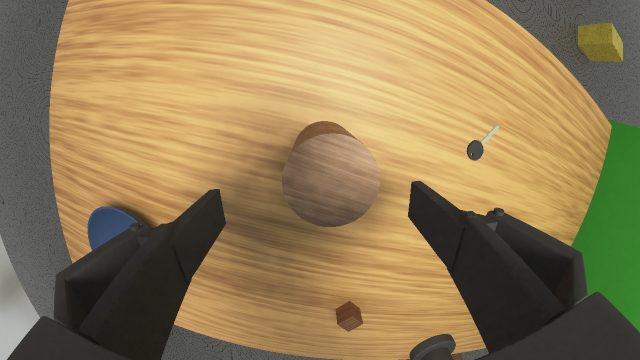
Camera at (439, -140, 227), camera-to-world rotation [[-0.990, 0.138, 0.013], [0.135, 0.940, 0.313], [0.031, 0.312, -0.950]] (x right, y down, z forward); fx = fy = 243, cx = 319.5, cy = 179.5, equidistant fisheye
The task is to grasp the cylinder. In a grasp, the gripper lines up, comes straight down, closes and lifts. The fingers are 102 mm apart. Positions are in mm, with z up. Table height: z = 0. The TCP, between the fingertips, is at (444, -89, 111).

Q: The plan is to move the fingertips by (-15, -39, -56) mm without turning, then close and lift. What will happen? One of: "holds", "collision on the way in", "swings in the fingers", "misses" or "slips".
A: slips

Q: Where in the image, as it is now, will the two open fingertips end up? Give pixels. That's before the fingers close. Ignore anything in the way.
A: (257, 121) and (398, 117)

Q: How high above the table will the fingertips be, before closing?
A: 55 mm
